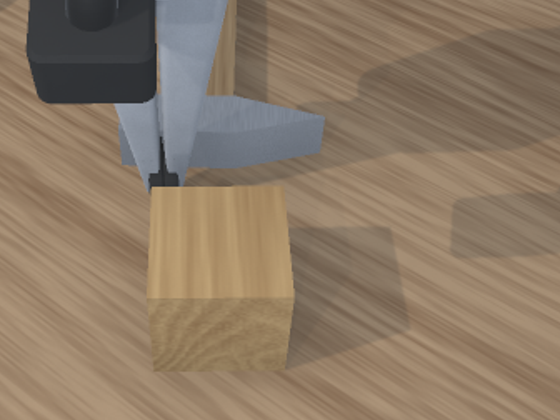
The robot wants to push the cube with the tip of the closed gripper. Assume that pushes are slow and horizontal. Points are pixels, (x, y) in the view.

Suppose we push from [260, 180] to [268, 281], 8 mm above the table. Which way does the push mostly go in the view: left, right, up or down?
down

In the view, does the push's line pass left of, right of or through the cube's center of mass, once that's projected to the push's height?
Right of it

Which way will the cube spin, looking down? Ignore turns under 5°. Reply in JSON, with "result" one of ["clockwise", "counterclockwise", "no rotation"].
{"result": "clockwise"}
